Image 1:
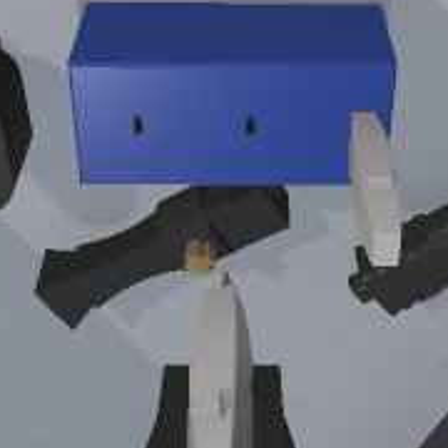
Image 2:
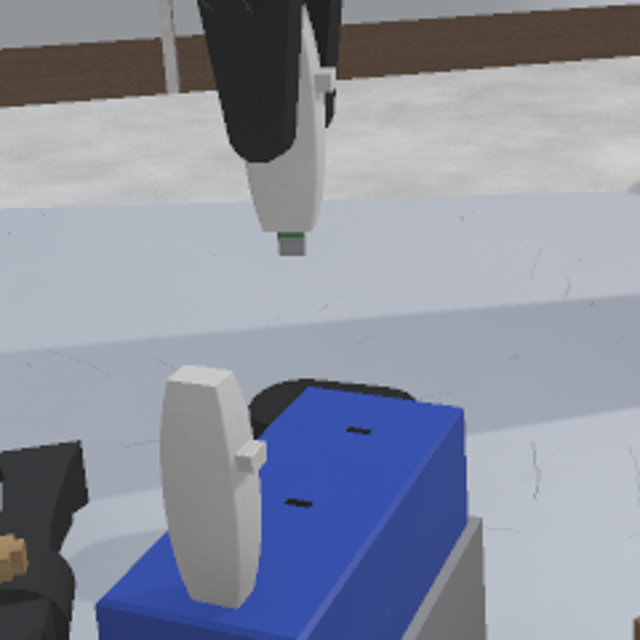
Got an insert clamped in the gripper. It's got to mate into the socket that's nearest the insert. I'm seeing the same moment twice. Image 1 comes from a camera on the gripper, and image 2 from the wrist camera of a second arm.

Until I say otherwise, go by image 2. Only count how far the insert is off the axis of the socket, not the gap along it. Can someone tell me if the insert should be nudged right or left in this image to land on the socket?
It should be nudged left.

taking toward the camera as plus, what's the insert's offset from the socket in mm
-3 mm

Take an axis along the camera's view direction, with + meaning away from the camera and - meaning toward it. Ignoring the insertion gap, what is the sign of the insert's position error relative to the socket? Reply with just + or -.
+

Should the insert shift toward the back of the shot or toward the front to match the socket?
Toward the front
